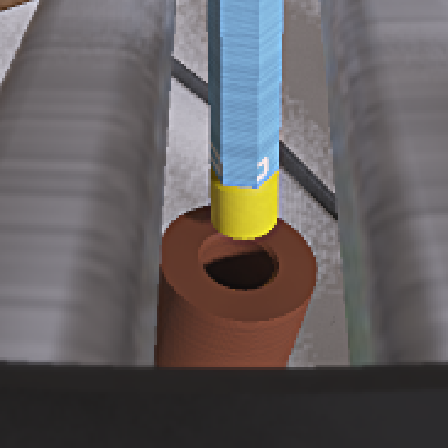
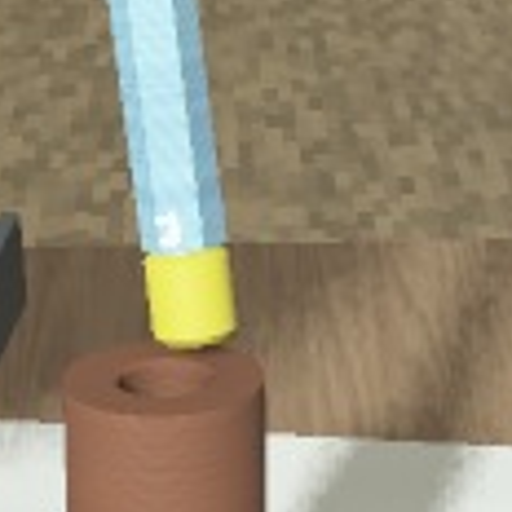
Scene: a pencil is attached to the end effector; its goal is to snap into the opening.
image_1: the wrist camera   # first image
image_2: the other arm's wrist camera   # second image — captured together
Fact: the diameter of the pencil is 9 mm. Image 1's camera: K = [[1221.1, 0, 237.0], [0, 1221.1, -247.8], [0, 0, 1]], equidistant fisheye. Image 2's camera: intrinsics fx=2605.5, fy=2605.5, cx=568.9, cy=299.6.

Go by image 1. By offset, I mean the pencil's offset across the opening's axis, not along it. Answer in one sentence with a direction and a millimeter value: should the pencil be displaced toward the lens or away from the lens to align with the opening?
It should be displaced 4.3 mm toward the lens.
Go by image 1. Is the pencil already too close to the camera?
No
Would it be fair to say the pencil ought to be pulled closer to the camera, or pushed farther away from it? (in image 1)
pulled
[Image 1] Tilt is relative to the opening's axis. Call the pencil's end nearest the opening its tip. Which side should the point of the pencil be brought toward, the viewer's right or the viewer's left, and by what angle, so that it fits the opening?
The viewer's left, 10°
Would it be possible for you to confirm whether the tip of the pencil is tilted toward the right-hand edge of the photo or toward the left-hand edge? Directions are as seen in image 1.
It is tilted toward the right-hand edge.
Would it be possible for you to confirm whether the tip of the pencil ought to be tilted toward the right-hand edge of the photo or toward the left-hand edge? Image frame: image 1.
It ought to be tilted toward the left-hand edge.
